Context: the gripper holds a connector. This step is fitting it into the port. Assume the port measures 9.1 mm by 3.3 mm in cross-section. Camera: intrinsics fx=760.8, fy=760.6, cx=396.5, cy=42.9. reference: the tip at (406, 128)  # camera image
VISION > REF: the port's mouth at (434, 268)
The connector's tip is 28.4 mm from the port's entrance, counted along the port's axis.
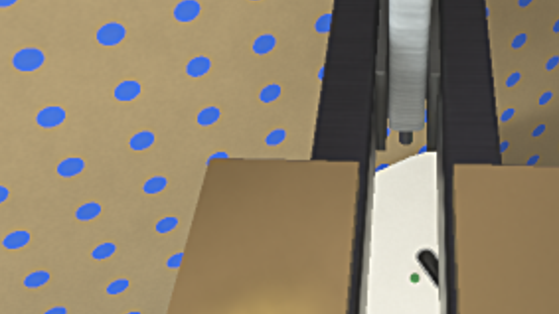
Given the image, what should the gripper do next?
Roll the connector 32° anticlockwise, as seen from its rear end. Move the connector 6 mm to the right and 10 mm nearer to the camera. Then push it straight in.
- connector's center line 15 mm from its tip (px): (407, 67)
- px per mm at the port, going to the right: 5.2
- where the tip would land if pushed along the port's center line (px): (403, 224)
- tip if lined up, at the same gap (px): (441, 173)
